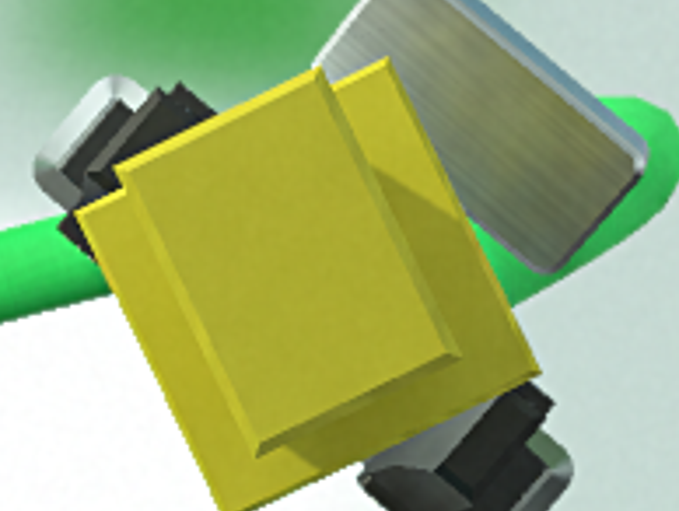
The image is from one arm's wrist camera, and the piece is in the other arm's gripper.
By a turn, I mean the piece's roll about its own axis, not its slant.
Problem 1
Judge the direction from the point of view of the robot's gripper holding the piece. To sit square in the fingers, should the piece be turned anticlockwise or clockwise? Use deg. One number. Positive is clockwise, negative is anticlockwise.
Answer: 24
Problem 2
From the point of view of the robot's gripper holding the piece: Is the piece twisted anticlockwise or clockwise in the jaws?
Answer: Anticlockwise
